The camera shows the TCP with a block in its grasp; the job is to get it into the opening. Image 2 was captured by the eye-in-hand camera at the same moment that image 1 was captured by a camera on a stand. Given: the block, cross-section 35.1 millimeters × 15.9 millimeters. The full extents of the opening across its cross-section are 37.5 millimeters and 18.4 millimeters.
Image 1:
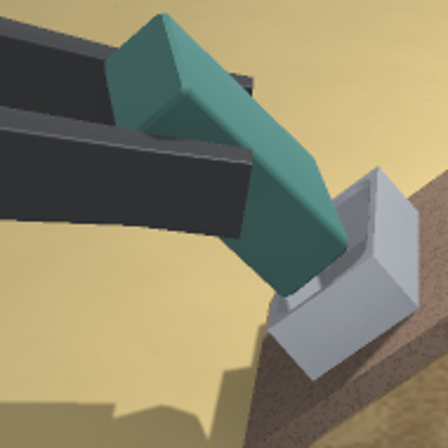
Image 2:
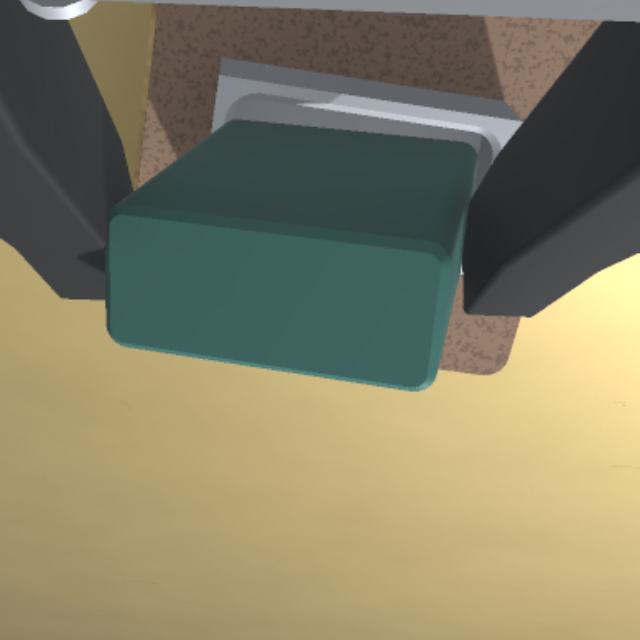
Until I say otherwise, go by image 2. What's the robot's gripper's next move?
Tilt the block's rear end 13° right and 6° to the far side, pivoting on its leading end. Roll it 6° clockwise, as seen from its rear end. Move the block 2 mm right and 2 mm to the far side. Then push it straight in.
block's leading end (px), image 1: [300, 226]
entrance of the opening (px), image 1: [325, 243]
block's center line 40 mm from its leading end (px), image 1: [156, 88]
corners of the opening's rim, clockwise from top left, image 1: [294, 231], [367, 178], [361, 257], [280, 315]
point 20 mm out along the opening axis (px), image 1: [256, 164]
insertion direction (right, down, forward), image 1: [0.66, 0.75, 0.12]
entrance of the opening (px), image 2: [355, 180]
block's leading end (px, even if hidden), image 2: [343, 186]
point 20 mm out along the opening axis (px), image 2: [368, 228]
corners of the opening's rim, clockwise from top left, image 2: [235, 97], [500, 137], [468, 258], [217, 221]
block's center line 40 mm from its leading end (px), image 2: [275, 286]
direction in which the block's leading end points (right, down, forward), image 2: [0.26, -0.38, 0.88]
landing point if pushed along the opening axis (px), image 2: [340, 173]
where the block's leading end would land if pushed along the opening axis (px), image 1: [322, 251]
